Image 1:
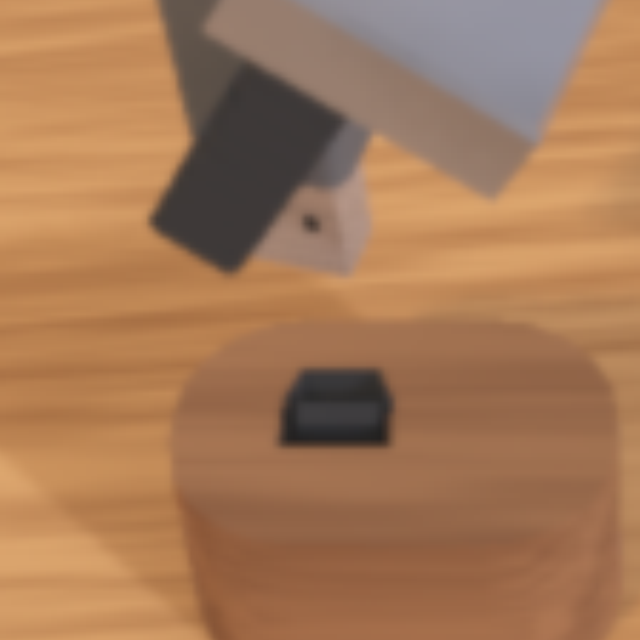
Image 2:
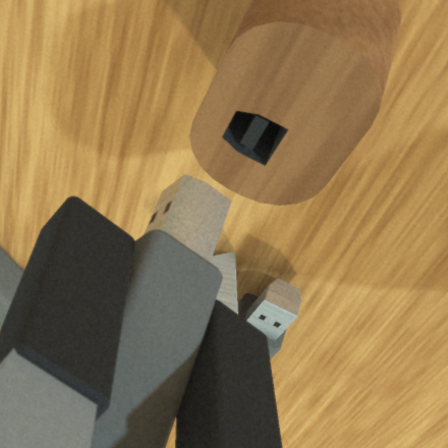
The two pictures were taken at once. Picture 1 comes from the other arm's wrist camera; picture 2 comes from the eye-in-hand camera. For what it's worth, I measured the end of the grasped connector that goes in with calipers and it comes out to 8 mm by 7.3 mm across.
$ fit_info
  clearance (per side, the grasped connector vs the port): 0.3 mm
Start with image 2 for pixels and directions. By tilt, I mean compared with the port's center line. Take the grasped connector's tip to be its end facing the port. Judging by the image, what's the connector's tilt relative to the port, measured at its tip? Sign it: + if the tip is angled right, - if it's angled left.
-2°
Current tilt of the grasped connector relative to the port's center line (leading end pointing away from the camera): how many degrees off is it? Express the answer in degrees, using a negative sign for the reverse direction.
-3
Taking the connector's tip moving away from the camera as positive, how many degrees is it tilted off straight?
-3°
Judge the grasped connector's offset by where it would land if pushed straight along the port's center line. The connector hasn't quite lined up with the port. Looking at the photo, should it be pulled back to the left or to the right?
It should be pulled back to the right.
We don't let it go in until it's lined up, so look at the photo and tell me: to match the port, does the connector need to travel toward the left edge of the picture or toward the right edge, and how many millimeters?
Toward the right edge, 4.1 mm
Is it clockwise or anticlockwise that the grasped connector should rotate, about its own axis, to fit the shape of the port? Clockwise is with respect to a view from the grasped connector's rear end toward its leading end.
Anticlockwise
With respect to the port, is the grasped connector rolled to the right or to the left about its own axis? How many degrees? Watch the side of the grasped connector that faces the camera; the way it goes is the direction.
Right, 17 deg
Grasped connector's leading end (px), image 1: [317, 233]
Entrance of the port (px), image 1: [337, 406]
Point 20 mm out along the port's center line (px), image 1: [314, 231]
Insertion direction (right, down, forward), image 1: [0.12, 0.66, 0.74]
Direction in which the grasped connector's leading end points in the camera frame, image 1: [0.17, 0.62, 0.76]
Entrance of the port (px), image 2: [252, 136]
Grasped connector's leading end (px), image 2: [194, 196]
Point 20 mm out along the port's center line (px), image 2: [212, 232]
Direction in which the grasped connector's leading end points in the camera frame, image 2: [0.29, -0.77, 0.58]
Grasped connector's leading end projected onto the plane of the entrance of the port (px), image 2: [227, 125]
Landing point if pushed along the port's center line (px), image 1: [334, 366]
